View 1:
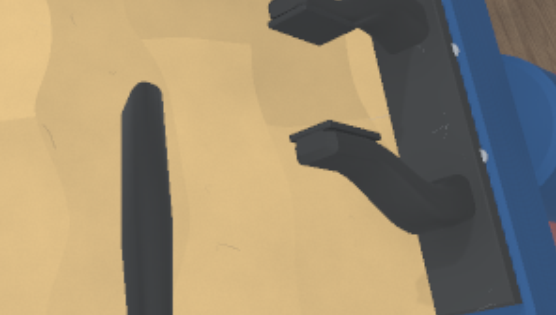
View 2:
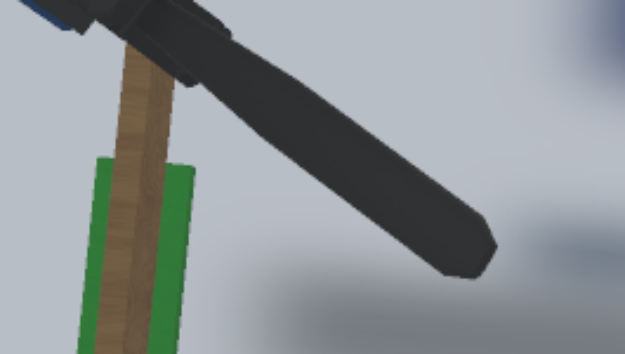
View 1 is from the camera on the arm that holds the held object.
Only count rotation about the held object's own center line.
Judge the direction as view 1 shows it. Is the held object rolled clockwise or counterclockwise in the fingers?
clockwise
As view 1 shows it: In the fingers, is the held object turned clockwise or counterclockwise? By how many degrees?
clockwise, 20°
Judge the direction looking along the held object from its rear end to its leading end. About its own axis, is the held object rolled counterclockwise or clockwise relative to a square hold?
clockwise
